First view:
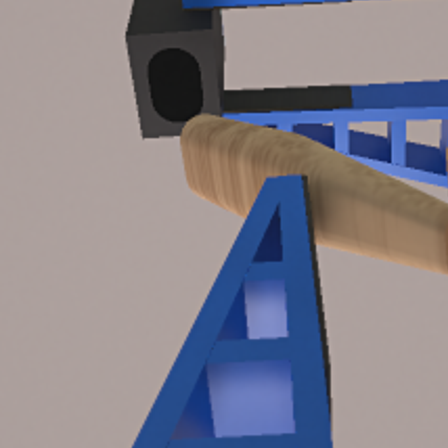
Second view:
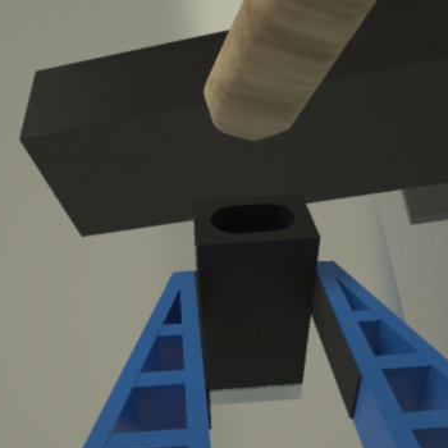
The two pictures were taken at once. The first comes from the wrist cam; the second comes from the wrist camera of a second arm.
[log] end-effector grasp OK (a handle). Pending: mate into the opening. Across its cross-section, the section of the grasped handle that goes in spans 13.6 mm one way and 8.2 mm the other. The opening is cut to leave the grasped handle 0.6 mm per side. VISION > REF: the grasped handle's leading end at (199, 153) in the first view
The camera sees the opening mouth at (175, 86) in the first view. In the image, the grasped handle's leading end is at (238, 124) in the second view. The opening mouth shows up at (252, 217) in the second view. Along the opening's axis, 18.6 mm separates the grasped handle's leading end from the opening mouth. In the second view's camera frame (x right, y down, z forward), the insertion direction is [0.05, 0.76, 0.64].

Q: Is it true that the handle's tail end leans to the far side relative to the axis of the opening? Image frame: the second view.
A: no

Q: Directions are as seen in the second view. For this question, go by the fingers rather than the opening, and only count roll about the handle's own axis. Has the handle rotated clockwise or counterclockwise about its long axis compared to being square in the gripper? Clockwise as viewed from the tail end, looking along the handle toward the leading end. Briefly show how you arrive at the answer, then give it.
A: Across its leading end, its midline runs from (212, 117) to (263, 131)
Square in the fingers, that would run from (212, 115) to (263, 132)
So it's rolled about 5° counterclockwise
Answer: counterclockwise

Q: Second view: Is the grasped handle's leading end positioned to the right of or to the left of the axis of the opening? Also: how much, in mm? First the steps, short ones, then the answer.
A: Leading end at (238, 124), opening at (252, 217)
Gap along the axis ≈ 18.6 mm
Pushed straight in, it lands at (237, 232)
Its miss has a component of 14.5 px left
Scale that way ≈ 5.83 px/mm
Offset = 14.5 / 5.83 = 2.5 mm
Answer: 2.5 mm left

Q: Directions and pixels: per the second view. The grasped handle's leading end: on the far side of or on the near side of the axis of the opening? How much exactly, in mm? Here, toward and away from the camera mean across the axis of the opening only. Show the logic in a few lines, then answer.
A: The second view: leading end at (238, 124), opening at (252, 217)
The first view: leading end at (199, 153), opening at (175, 86)
Let g be the gap along the axis, d the offset away from the second view's camera, and s the offset to the right in the second view
s ≈ -2.5 mm
In the second view it looks 13.5 mm out along the axis: 0.86 g + 0.51 d + 0.01 s = 13.5
In the first view it looks 5.0 mm across the axis (right is positive): -1.0 d - 0.09 s = 5.0
Solving: g = 18.6 mm, d = -4.8 mm
Answer: 4.8 mm to the near side

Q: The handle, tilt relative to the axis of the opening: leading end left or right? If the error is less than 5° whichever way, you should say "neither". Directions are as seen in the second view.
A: left

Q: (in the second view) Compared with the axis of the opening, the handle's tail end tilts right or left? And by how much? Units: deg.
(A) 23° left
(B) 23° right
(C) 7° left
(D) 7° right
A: B
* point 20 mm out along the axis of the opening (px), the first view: (168, 143)
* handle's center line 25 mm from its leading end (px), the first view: (260, 175)
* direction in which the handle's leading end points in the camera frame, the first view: [-0.38, -0.20, 0.90]
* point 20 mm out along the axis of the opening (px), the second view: (255, 102)
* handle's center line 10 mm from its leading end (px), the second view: (268, 70)
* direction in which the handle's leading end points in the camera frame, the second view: [-0.32, 0.41, 0.85]
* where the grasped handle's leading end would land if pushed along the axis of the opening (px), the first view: (202, 99)
